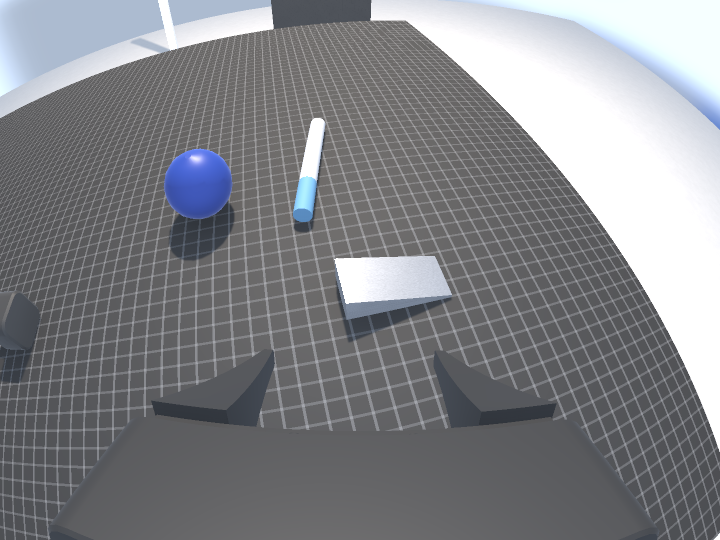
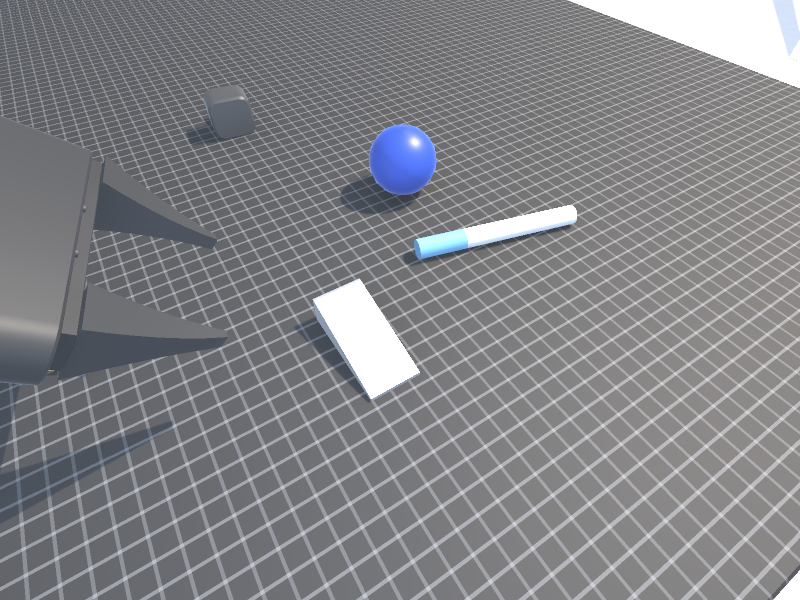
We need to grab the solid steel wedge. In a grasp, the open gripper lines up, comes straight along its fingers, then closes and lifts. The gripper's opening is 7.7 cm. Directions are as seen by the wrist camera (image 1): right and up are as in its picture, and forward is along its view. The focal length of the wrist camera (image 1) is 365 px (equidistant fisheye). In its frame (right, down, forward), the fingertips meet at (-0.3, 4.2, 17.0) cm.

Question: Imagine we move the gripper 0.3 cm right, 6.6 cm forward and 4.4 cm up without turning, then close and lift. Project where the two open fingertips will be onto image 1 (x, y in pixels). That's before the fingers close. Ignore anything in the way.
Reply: (301, 267) and (419, 268)

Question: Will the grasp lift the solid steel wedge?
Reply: No
